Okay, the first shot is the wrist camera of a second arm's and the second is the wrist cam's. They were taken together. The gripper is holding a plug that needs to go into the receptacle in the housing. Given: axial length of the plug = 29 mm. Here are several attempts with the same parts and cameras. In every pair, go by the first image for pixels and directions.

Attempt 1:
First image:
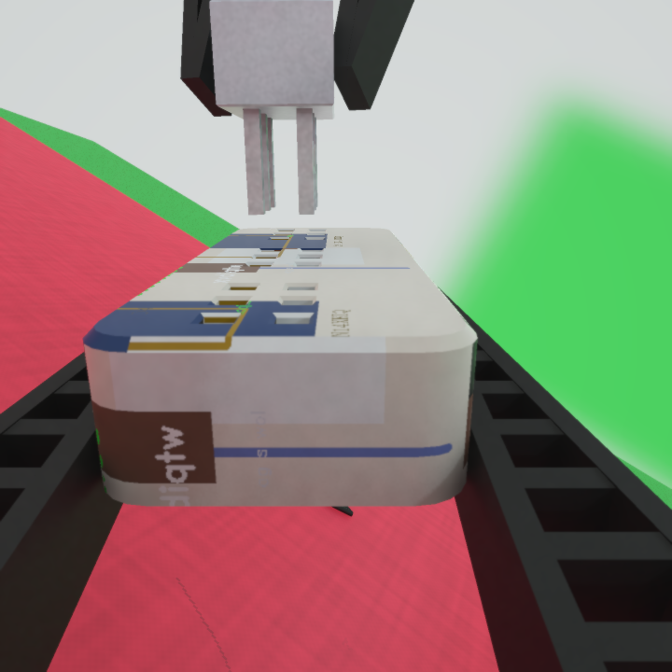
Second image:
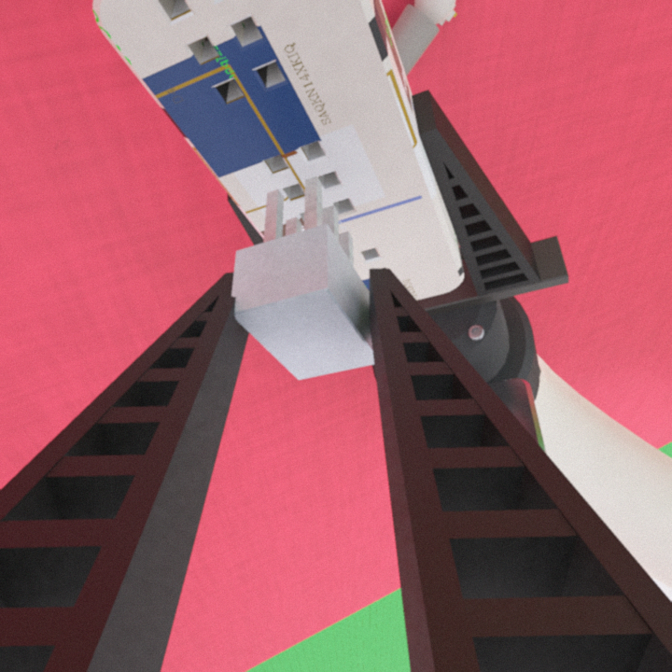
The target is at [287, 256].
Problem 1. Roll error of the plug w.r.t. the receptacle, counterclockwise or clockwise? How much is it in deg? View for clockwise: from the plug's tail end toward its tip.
0.0 deg
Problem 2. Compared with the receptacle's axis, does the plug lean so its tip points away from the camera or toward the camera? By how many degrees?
Toward, 0.2 deg
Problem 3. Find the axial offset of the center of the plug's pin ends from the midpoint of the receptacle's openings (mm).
8.1 mm

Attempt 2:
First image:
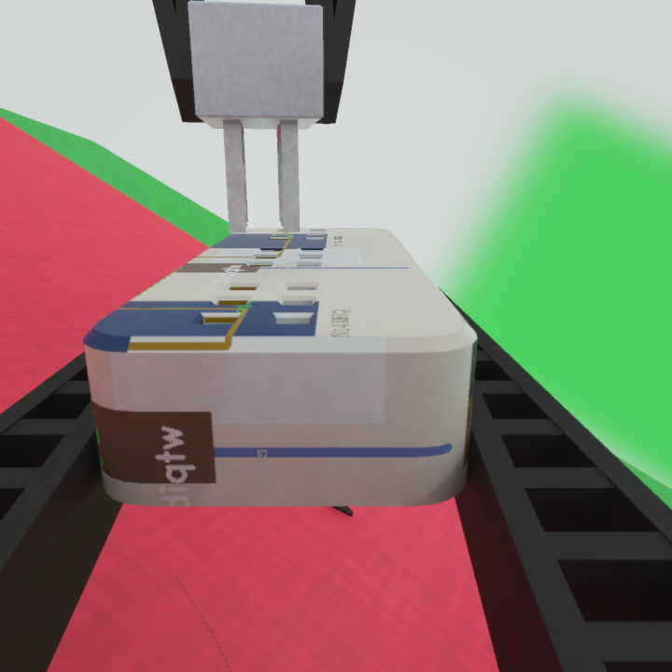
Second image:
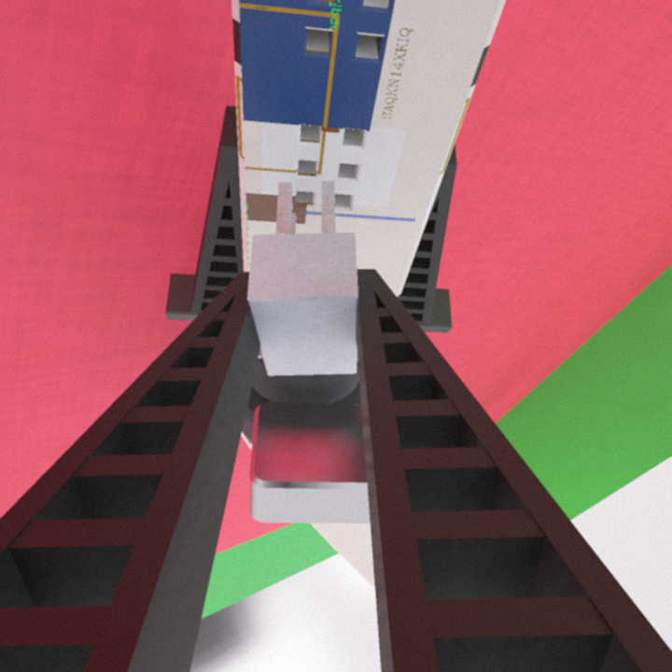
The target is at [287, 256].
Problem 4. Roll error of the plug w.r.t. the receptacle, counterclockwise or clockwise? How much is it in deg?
Counterclockwise, 7.6 deg
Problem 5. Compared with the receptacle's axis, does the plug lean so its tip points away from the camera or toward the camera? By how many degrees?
0.0 deg
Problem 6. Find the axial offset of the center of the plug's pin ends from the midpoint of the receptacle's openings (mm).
6.1 mm

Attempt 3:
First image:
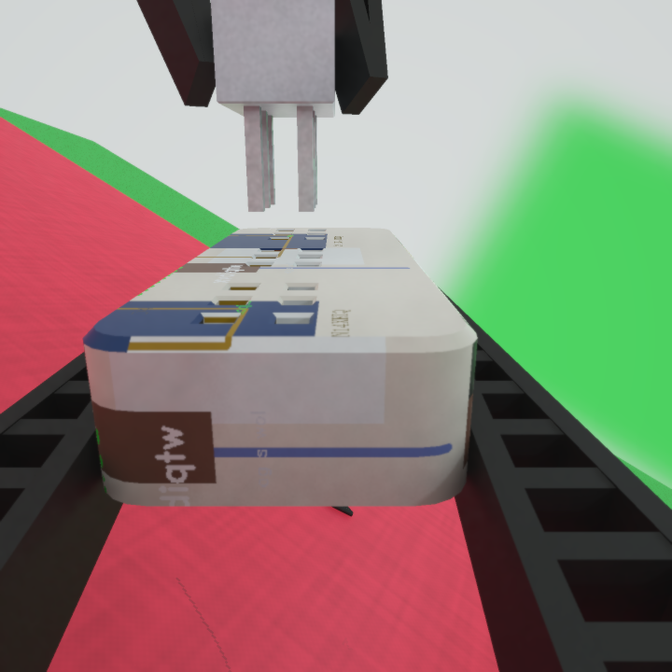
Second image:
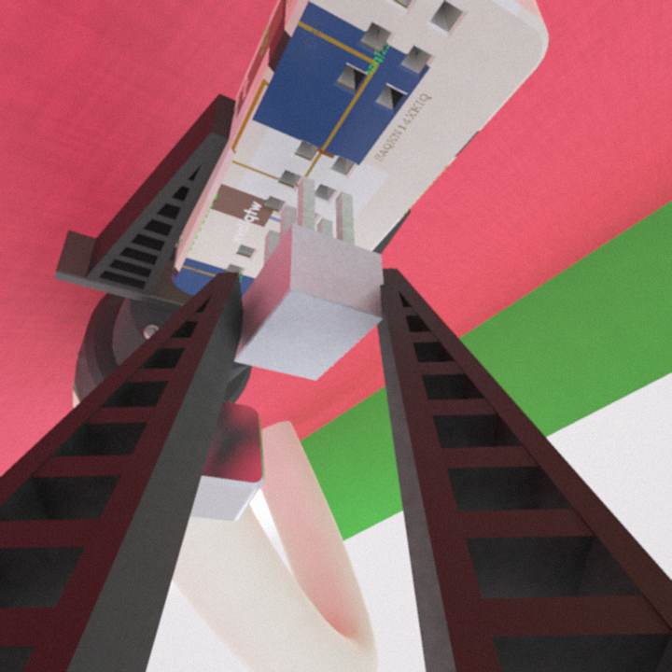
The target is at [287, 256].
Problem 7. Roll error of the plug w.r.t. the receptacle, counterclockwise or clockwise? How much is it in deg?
0.0 deg
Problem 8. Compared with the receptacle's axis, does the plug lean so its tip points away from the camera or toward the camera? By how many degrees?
0.0 deg
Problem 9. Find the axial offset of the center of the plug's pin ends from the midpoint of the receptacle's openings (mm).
8.5 mm

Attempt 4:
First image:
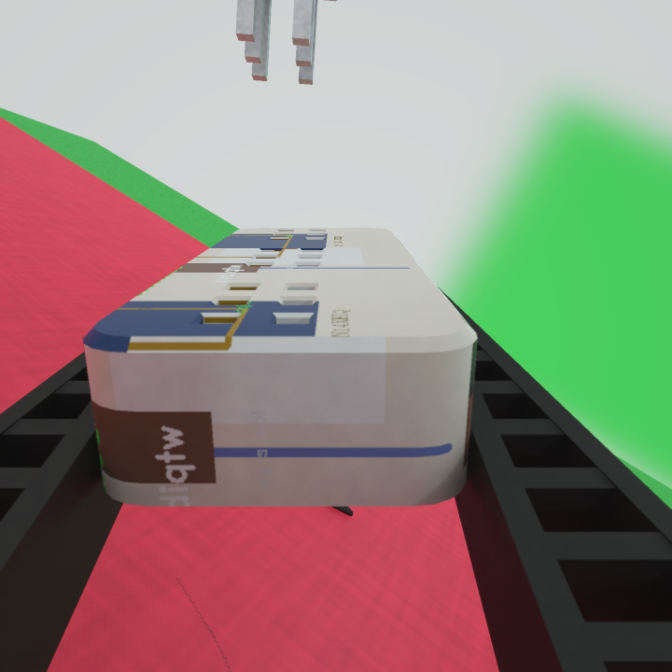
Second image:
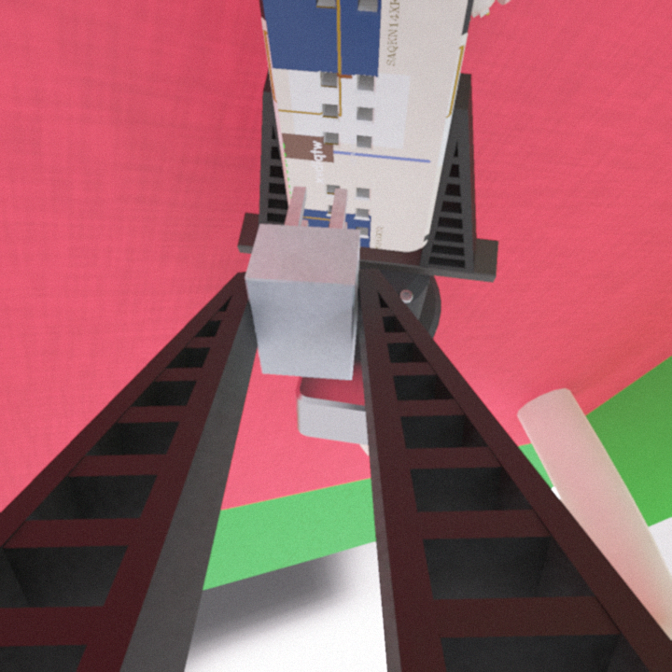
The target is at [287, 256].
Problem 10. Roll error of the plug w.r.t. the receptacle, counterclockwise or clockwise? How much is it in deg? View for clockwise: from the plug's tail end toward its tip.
Counterclockwise, 0.3 deg
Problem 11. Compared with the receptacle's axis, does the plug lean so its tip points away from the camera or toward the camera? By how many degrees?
Toward, 11.2 deg
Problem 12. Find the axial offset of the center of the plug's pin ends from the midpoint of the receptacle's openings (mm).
31.3 mm

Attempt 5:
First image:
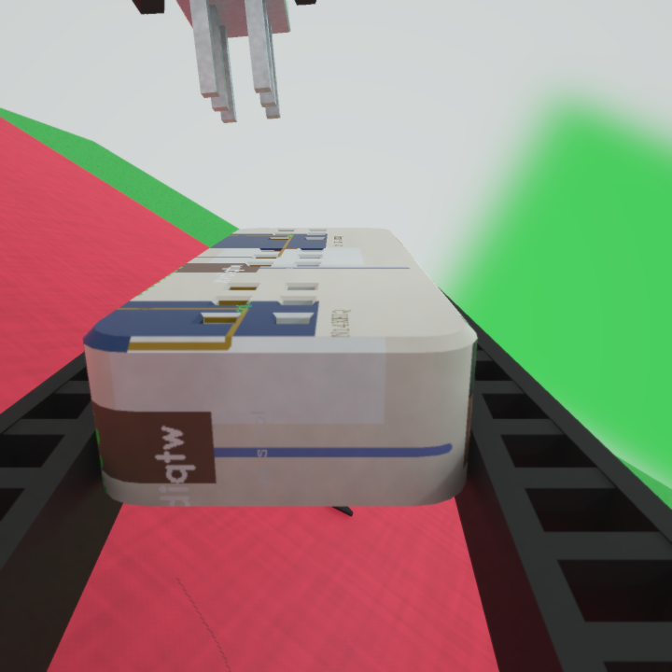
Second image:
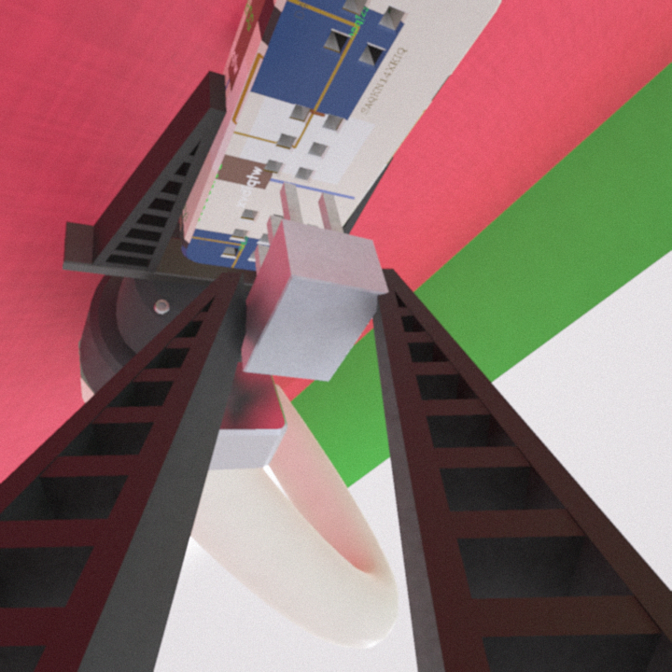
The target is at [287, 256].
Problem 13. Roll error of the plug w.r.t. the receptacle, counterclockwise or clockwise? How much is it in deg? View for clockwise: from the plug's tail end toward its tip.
Counterclockwise, 1.1 deg
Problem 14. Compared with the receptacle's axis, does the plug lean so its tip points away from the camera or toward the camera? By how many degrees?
Toward, 9.7 deg
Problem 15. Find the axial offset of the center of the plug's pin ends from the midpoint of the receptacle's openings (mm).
24.8 mm

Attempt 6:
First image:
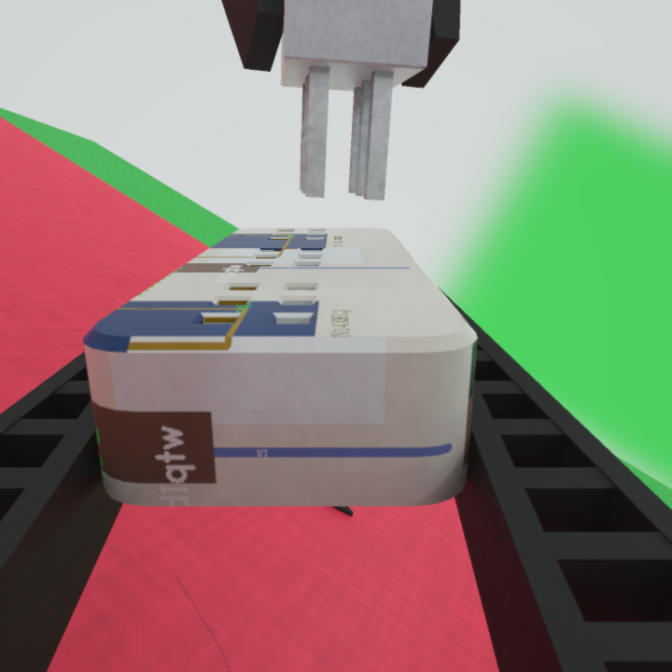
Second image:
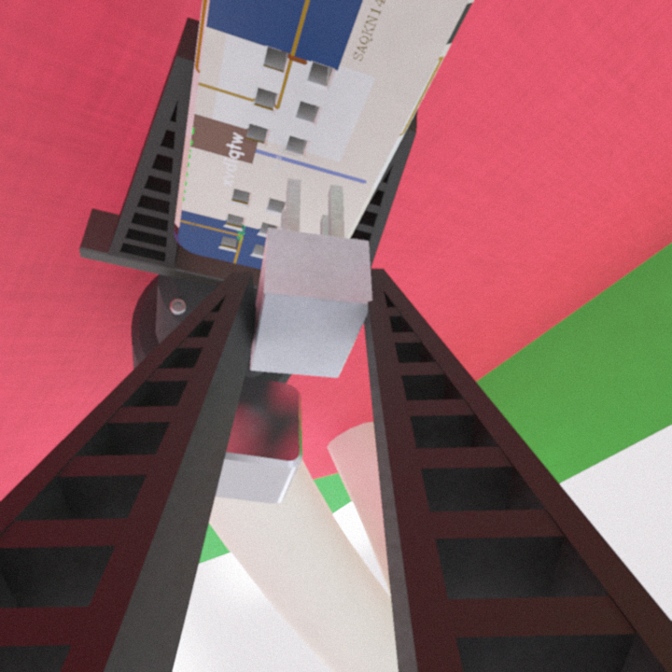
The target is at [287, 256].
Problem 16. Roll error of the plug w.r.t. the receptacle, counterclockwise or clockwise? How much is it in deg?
Counterclockwise, 6.3 deg
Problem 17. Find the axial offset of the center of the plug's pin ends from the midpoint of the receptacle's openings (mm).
11.4 mm
